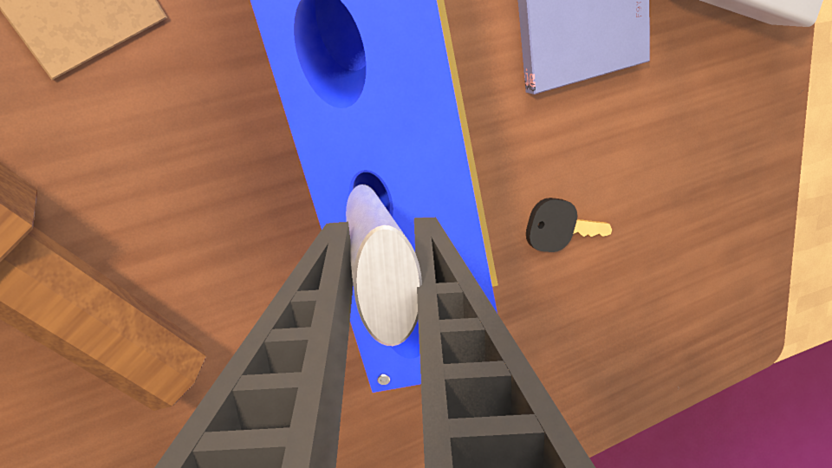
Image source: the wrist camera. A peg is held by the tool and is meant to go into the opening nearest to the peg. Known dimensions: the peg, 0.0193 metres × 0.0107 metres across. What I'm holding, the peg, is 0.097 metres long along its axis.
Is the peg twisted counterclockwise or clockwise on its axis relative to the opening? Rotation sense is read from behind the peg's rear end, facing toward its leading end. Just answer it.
clockwise
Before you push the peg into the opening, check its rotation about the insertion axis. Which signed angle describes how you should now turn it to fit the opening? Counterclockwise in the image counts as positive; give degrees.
+9°
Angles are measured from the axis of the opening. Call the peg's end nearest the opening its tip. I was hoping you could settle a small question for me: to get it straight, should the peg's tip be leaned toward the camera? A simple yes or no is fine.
Yes
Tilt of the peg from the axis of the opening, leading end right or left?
left
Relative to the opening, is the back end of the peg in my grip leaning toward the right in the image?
Yes
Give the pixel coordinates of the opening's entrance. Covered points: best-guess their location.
(371,202)
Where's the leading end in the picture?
(364,217)
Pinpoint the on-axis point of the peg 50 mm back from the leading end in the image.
(372,242)
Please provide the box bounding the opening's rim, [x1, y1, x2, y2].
[352, 173, 390, 230]
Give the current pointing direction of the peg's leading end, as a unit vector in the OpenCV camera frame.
[-0.11, -0.14, 0.98]
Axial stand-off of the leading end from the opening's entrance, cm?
1.3 cm
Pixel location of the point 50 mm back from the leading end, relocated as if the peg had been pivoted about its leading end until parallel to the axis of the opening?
(350,309)
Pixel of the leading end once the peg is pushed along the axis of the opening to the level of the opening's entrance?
(366,200)
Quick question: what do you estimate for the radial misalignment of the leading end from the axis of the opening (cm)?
0.2 cm
